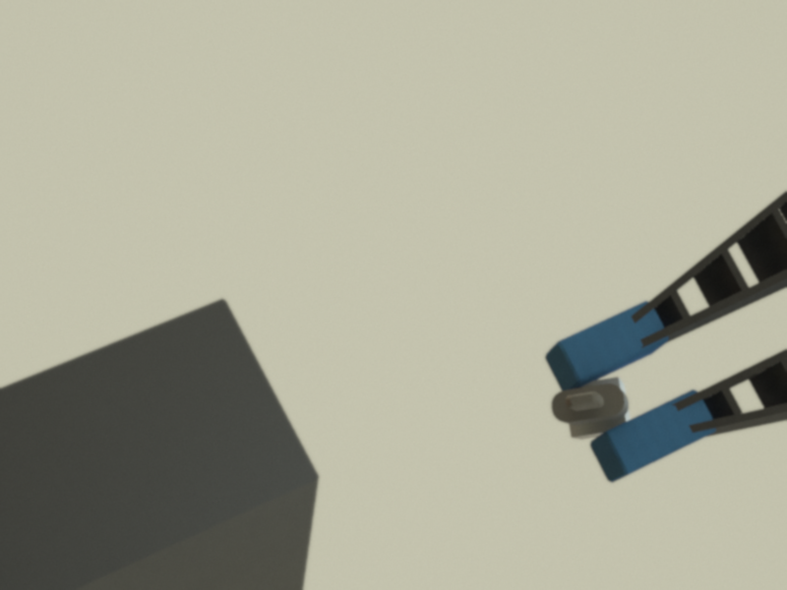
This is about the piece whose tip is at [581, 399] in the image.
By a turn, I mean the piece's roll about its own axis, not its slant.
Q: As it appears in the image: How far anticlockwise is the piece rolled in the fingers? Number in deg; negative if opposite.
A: -17.7
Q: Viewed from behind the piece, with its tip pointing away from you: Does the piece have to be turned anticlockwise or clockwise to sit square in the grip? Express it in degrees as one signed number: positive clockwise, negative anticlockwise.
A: 17.7
